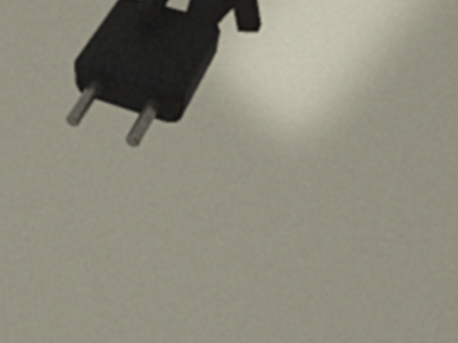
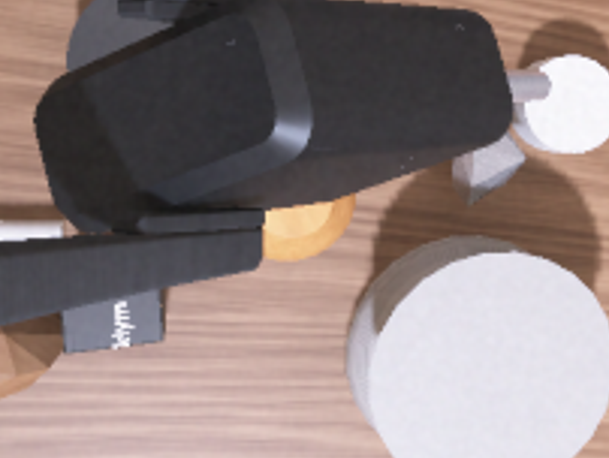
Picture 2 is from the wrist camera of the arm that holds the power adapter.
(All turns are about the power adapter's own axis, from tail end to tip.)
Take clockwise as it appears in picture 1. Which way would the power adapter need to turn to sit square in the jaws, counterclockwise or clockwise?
Counterclockwise
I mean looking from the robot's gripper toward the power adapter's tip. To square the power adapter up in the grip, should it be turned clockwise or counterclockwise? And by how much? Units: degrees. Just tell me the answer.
Clockwise, 18.0°
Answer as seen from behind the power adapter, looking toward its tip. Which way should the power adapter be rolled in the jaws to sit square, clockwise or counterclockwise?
Clockwise
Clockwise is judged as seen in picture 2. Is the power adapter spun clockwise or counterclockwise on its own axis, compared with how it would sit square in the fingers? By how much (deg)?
Counterclockwise, 18.0°
